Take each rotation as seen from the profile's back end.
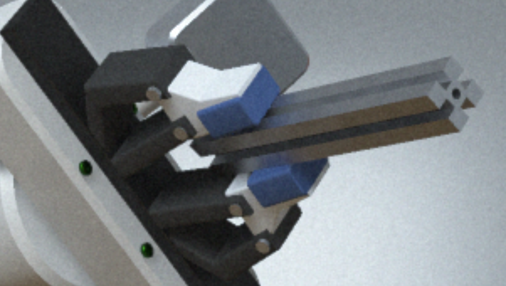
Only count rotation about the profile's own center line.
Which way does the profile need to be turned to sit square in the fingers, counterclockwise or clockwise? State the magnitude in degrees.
counterclockwise, 8°
